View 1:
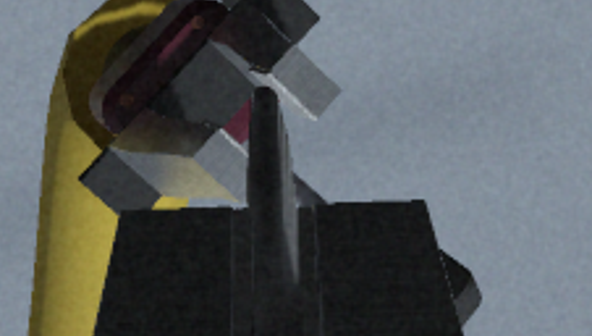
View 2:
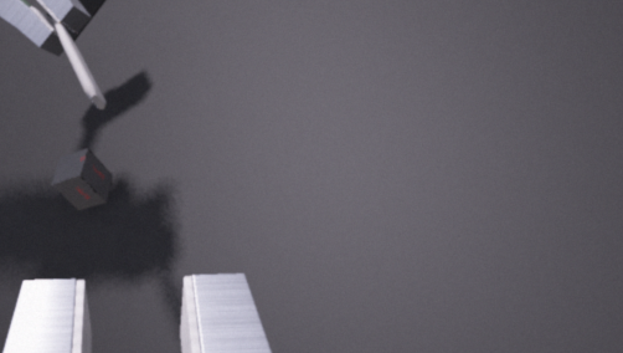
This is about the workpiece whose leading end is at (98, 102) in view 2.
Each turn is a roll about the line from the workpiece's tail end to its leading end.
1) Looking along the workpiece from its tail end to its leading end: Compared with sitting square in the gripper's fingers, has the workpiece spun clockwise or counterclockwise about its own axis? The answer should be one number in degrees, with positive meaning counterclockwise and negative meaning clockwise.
13
